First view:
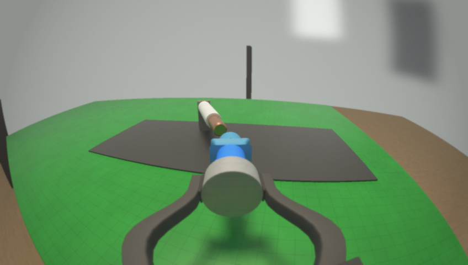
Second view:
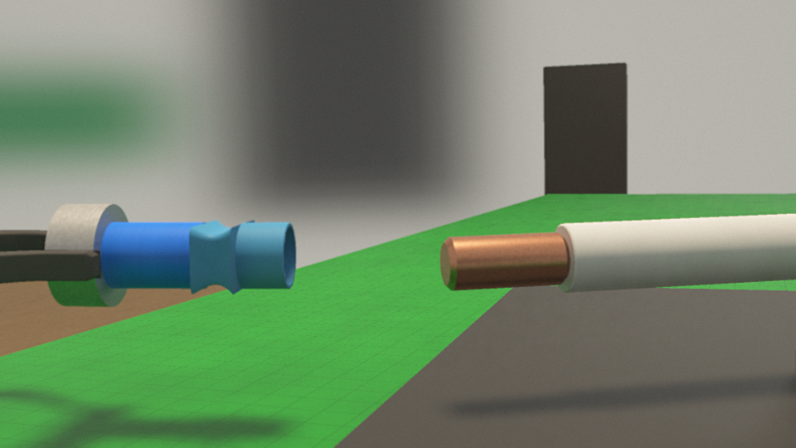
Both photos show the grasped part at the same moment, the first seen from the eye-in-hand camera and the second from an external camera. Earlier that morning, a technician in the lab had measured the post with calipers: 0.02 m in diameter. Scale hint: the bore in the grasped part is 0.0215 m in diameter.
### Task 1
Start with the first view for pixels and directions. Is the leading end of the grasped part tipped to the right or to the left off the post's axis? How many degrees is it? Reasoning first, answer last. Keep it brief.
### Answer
Leading end at [230, 142]
50 mm back along its center line: [231, 168]
If it were straight, that would be at [248, 167]
The difference has a component of 16.7 px to the left
At about 1.23 px/mm, that's 16.7 / 1.23 = 13.6 mm
Its back end leans asin(13.6 / 50) = 16° that way, so its leading end points to the right
Final answer: Right, 16 deg
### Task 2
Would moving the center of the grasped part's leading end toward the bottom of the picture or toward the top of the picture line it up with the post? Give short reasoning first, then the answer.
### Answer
Leading end at [230, 142], post at [220, 129]
Gap along the axis ≈ 56.8 mm
Pushed straight on, it lands at [218, 126]
Its miss has a component of 3.9 px toward the top of the picture
Scale that way ≈ 0.7 px/mm
Offset = 3.9 / 0.7 = 5.6 mm
Final answer: Down
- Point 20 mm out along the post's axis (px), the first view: [224, 135]
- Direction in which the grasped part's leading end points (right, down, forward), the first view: [-0.03, -0.34, 0.94]
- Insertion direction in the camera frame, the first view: [-0.30, -0.34, 0.89]
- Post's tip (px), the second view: [445, 264]
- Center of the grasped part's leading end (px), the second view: [290, 255]
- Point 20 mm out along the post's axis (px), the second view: [391, 266]
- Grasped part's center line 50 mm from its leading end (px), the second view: [155, 255]
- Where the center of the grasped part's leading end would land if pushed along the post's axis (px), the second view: [443, 248]
